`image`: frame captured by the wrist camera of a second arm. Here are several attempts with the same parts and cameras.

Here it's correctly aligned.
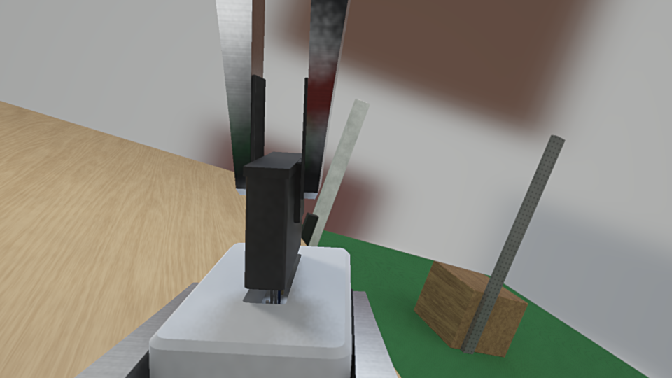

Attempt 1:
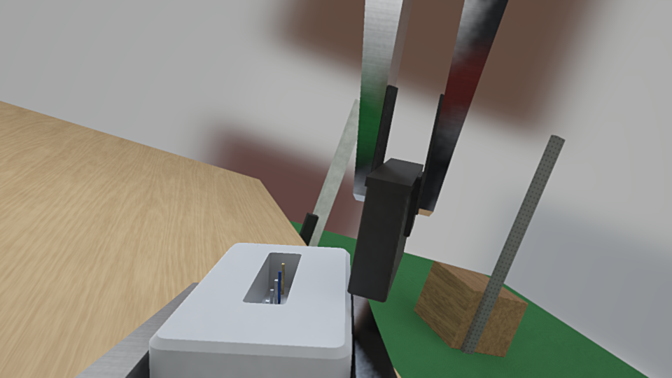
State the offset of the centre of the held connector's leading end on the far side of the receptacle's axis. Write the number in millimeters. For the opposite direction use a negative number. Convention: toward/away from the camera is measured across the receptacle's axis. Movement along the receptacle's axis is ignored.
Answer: 0.1

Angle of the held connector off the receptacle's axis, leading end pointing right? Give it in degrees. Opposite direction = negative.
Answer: -7

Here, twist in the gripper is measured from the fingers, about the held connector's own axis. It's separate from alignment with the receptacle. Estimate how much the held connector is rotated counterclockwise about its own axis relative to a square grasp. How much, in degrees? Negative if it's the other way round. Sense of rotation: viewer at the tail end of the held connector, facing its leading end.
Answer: 0

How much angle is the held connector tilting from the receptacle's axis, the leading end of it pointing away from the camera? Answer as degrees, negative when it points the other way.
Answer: 3

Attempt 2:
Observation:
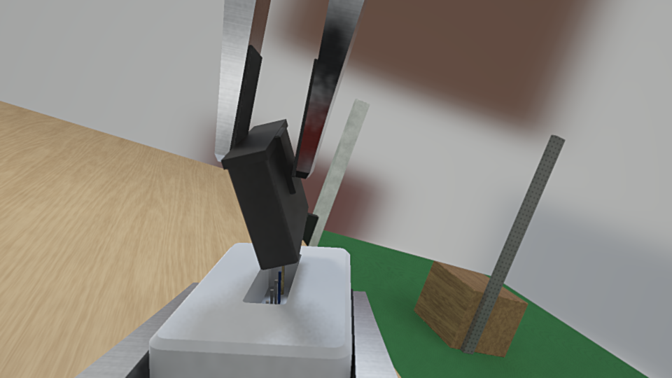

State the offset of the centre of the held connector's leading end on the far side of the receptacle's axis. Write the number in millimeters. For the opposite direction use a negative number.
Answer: 3.6

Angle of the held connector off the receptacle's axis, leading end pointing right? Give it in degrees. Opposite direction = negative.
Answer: 17

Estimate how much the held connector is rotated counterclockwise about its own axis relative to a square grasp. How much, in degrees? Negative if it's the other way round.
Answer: 3

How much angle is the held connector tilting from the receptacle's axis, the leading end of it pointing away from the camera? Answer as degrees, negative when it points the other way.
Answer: 7

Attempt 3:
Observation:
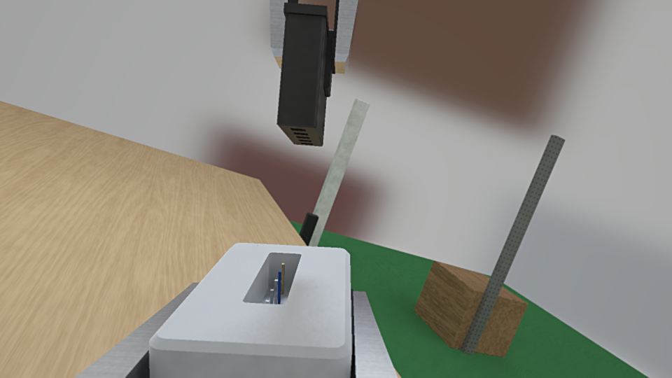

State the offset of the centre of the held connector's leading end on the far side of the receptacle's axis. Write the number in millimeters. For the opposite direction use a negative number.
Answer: 6.4

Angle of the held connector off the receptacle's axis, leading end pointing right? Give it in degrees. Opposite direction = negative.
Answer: -3

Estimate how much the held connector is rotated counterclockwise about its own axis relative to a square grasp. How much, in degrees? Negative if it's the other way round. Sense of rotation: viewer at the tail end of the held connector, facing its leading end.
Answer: 0

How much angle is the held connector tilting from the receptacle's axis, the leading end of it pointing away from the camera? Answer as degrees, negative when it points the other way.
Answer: -11
